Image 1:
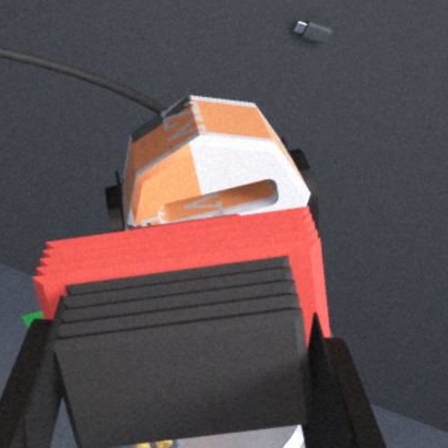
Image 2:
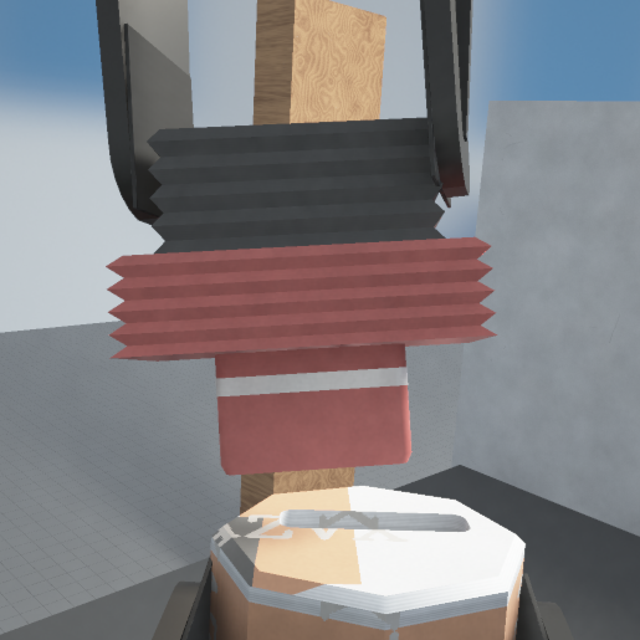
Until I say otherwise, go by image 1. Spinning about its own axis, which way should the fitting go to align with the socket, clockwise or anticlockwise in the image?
It should go anticlockwise.
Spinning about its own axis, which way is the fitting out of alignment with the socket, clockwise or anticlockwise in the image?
It's out clockwise.
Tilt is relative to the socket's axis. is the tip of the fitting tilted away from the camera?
yes
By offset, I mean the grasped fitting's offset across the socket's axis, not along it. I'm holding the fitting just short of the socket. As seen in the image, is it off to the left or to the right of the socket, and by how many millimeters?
To the left, 9.6 mm
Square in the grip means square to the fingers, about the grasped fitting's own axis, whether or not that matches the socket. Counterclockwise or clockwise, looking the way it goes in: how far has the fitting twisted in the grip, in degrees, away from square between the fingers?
counterclockwise, 13 degrees
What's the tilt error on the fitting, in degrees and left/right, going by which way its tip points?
6° right
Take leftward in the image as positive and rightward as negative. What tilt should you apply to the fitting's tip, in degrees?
6°
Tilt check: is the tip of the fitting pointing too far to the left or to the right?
right
